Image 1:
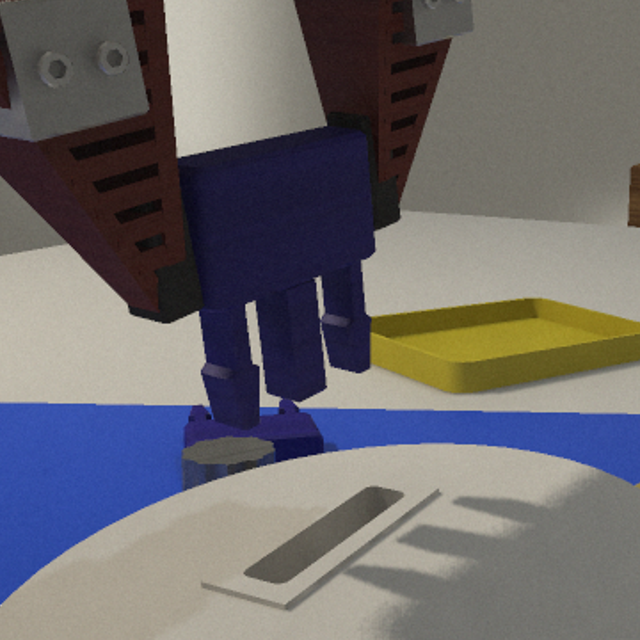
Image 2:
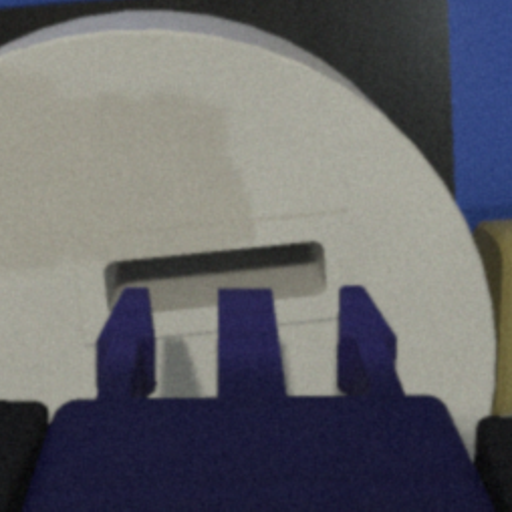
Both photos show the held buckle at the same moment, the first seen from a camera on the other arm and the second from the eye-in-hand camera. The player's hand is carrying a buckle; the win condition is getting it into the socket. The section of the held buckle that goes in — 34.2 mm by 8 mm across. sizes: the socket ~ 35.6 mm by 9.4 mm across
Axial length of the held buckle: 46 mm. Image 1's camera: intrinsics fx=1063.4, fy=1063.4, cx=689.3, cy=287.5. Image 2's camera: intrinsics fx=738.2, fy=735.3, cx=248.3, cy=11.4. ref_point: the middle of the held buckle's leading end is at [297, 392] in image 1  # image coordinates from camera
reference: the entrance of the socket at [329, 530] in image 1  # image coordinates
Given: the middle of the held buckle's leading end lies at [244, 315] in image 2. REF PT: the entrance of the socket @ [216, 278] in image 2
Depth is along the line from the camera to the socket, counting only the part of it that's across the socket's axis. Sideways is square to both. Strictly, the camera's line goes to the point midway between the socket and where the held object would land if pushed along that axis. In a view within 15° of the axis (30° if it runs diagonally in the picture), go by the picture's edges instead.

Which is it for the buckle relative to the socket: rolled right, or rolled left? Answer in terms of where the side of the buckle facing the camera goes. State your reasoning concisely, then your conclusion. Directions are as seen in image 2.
Across its leading end, its midline runs from [122, 316] to [364, 314]
Matched to the socket, that would run from [122, 326] to [364, 304]
So it's rolled about 5° right
Answer: right
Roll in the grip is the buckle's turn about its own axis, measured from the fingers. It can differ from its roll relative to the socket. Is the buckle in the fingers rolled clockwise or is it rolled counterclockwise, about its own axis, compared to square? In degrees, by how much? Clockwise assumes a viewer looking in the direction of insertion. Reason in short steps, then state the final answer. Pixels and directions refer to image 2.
Across its leading end, its midline runs from [122, 316] to [364, 314]
Square in the fingers, that would run from [122, 316] to [364, 314]
So it's rolled about 0°
Answer: 0°
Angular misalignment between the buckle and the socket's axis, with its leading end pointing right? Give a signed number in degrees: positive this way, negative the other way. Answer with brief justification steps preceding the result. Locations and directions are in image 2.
Leading end at [244, 315]
20 mm back along its center line: [251, 425]
If it were straight, that would be at [257, 421]
The difference has a component of 6.7 px left
At about 10.01 px/mm, that's 6.7 / 10.01 = 0.7 mm
Its back end leans asin(0.7 / 20) = 2° that way, so its leading end points right
Answer: 2
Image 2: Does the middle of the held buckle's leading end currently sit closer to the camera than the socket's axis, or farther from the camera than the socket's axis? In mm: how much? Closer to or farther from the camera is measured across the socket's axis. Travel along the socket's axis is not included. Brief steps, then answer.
Image 2: leading end at [244, 315], socket at [216, 278]
Image 1: leading end at [297, 392], socket at [329, 530]
Let g be the gap along the axis, d the offset away from image 2's camera, and s the offset to the right in image 2
s ≈ 3.5 mm
In image 2 it looks 4.7 mm out along the axis: 0.45 g + 0.89 d - 0.03 s = 4.7
In image 1 it looks 25.6 mm out along the axis: 0.88 g - 0.31 d + 0.36 s = 25.6
Solving: g = 25.1 mm, d = -7.3 mm
Answer: 7.3 mm closer
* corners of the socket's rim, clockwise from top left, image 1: [238, 574], [369, 484], [408, 493], [282, 585]
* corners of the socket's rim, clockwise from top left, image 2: [102, 262], [323, 240], [327, 294], [108, 317]
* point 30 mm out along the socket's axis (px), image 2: [223, 397]
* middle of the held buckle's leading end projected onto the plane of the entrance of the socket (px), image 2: [234, 232]
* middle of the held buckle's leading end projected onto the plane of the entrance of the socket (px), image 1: [310, 514]
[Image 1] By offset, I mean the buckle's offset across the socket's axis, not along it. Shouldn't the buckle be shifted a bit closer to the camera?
Yes
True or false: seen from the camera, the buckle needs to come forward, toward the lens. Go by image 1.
True
